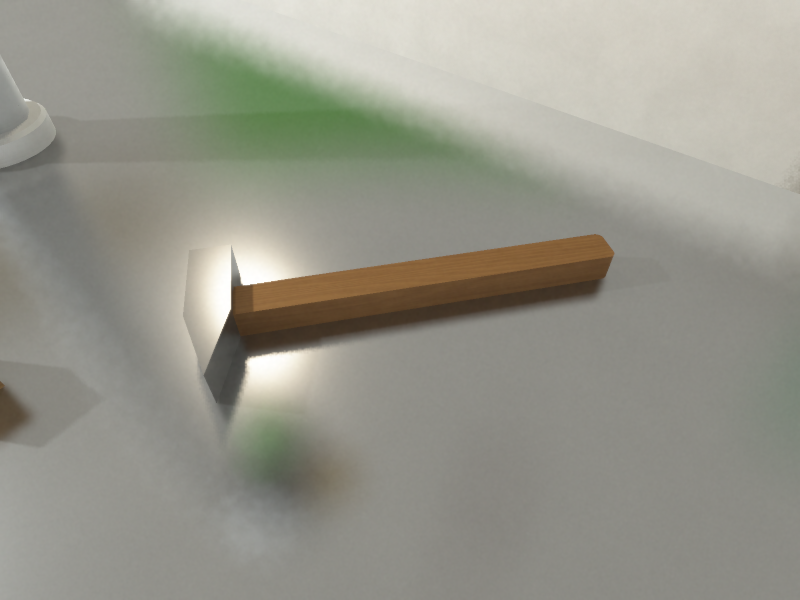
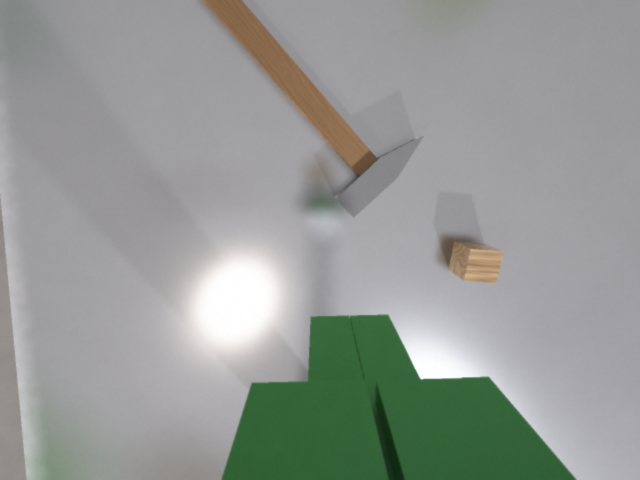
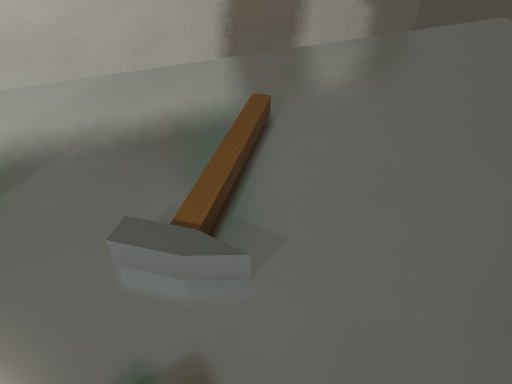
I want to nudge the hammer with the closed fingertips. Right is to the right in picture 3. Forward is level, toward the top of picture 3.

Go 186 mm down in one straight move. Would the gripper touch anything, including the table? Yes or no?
No
